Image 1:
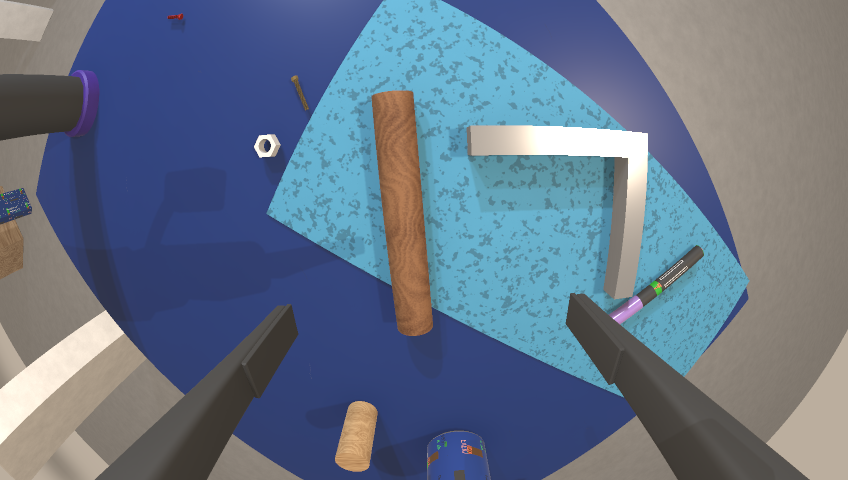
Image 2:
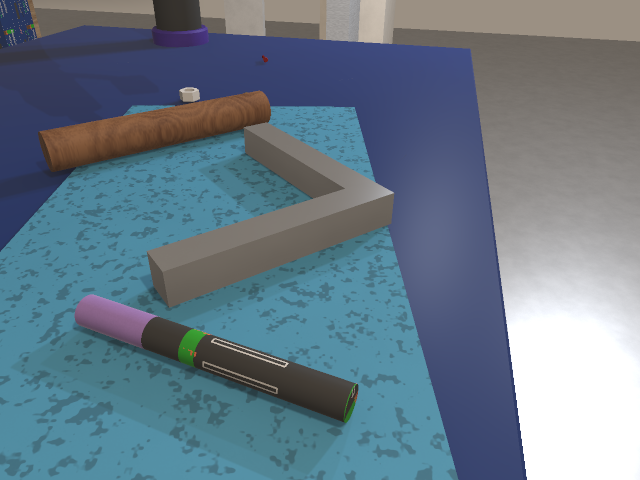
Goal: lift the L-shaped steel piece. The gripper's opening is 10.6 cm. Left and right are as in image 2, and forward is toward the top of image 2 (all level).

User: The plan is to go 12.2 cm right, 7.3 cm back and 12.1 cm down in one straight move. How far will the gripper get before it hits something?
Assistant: All the way
